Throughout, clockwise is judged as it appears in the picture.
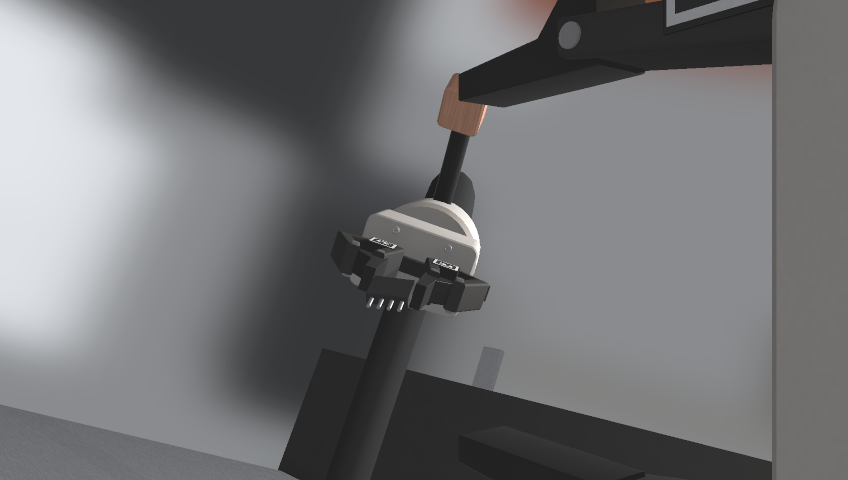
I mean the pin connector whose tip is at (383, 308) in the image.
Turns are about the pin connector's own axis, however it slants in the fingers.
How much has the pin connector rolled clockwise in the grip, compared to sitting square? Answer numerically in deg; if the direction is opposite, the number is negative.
-13
